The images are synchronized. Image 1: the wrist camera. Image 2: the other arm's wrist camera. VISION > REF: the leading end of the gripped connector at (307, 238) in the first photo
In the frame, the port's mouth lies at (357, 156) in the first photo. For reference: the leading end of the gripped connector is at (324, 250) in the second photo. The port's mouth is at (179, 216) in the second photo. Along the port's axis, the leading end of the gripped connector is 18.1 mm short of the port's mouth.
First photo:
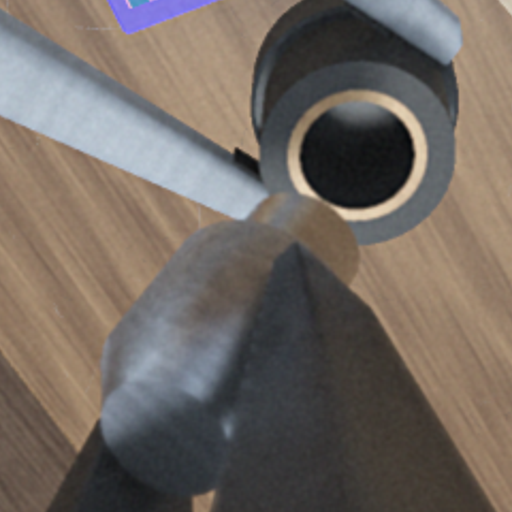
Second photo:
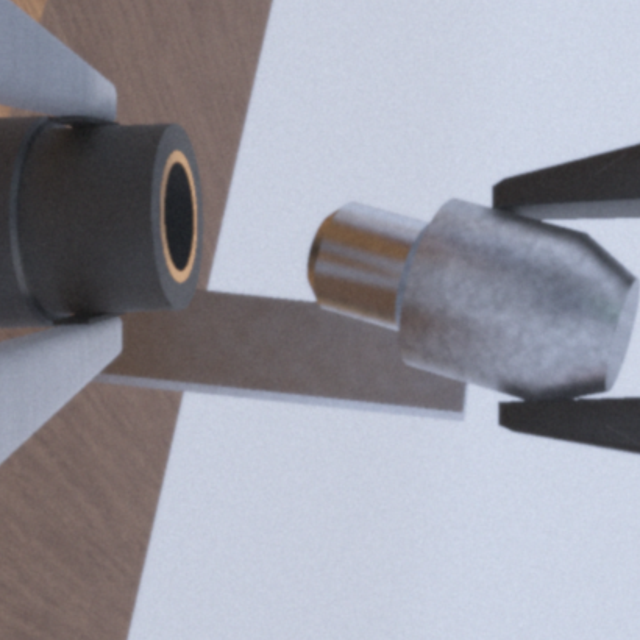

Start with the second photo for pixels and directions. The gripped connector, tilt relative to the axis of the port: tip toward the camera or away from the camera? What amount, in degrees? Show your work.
If it were straight, the gripped connector would be seen about 81° from end-on
It's seen about 68° from end-on
Its back end leans 81 - 68 = 13° toward the camera, so its tip points away from the camera
=> away, 13 degrees
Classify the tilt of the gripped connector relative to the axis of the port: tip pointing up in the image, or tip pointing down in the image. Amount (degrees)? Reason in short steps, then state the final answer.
Tip at (324, 250)
30 mm back along its center line: (566, 319)
If it were straight, that would be at (579, 241)
The difference has a component of 74.1 px down in the image
At about 8.77 px/mm, that's 74.1 / 8.77 = 8.4 mm
Its back end leans asin(8.4 / 30) = 16° that way, so its tip points up in the image
=> up, 16 degrees
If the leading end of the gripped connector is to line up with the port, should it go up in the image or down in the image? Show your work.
Tip at (324, 250), port at (179, 216)
Gap along the axis ≈ 18.1 mm
Pushed straight in, it lands at (172, 256)
Its miss has a component of 39.3 px down in the image
Scale that way ≈ 8.38 px/mm
Offset = 39.3 / 8.38 = 4.7 mm
=> up
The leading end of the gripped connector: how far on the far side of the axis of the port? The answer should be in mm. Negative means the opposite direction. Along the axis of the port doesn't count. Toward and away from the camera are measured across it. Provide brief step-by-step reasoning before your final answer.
The second photo: tip at (324, 250), port at (179, 216)
The first photo: tip at (307, 238), port at (357, 156)
Let g be the gap along the axis, d the offset away from the second photo's camera, and s the offset downward in the second photo
s ≈ 4.7 mm
In the second photo it looks 16.5 mm out along the axis: 0.96 g + 0.27 d = 16.5
In the first photo it looks -5.7 mm across the axis (right is positive): 0.77 d - 0.64 s = -5.7
Solving: g = 18.2 mm, d = -3.5 mm
=> -3.5
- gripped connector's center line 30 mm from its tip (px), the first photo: (194, 398)
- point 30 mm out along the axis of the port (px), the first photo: (363, 273)
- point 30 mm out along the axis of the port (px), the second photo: (426, 207)
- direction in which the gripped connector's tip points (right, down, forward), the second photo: [-0.94, -0.24, 0.26]
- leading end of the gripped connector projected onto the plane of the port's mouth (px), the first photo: (308, 171)
